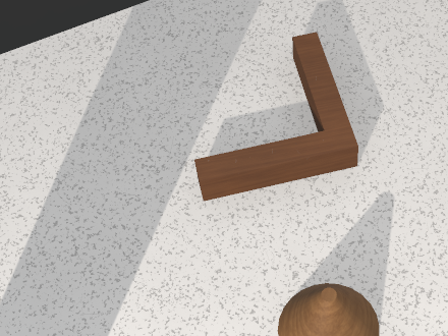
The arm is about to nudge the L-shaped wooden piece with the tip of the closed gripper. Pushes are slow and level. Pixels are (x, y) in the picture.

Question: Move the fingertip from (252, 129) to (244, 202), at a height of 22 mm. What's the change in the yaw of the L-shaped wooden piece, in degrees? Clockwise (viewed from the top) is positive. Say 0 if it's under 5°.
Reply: -28
